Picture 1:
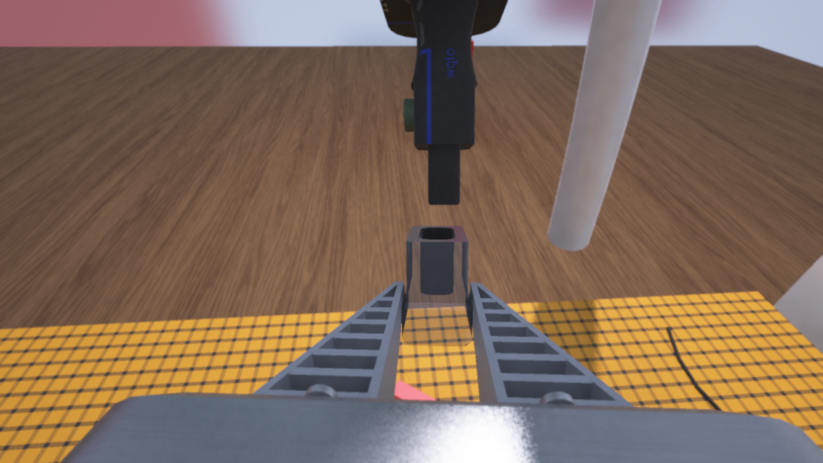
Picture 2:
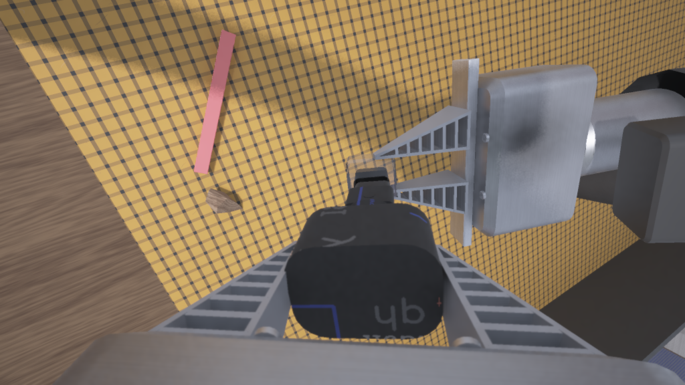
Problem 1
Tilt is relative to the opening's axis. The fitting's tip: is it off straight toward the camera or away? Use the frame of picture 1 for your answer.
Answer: Toward, by 3°.
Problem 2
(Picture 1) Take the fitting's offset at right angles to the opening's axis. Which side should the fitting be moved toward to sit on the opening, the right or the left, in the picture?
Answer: left
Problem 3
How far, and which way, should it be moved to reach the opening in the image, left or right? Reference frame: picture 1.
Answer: 1.9 mm left
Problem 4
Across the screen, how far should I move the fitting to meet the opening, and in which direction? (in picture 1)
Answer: 1.9 mm to the left
